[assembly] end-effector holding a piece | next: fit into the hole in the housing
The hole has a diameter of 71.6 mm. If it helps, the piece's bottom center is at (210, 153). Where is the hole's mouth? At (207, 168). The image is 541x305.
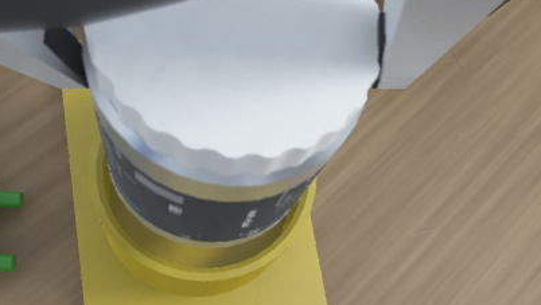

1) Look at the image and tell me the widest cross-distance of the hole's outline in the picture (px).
202 px
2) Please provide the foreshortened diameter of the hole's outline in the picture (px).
188 px
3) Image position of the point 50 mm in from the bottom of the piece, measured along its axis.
(225, 90)
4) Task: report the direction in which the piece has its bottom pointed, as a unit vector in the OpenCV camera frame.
[-0.26, 0.27, 0.93]
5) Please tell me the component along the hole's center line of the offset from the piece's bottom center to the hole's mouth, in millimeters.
17 mm
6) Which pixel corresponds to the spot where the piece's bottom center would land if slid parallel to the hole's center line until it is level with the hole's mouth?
(207, 169)
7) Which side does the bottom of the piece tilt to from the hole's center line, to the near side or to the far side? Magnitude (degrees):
0°
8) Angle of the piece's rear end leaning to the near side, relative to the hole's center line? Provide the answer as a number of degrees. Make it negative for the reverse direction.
0
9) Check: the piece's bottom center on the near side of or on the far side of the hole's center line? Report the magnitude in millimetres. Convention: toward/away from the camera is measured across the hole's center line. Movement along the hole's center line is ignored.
0 mm
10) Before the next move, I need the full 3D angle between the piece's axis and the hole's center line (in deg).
1°
